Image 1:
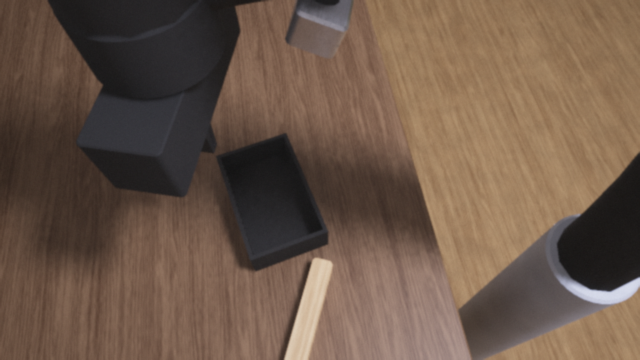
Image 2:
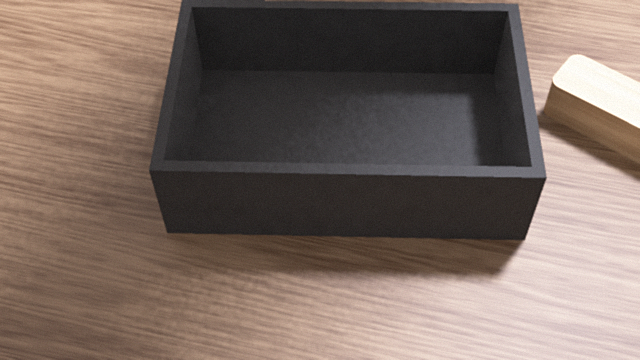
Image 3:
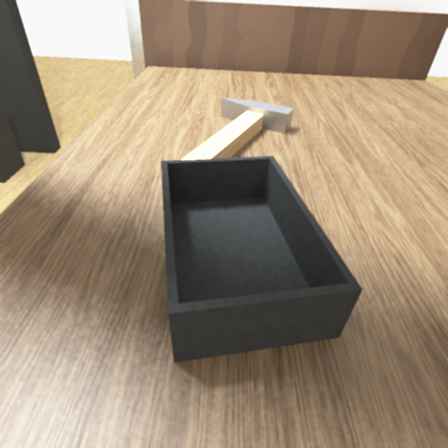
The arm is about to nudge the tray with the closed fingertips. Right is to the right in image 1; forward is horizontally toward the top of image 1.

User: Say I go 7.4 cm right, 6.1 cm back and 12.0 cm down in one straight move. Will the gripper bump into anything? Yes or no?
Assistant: No
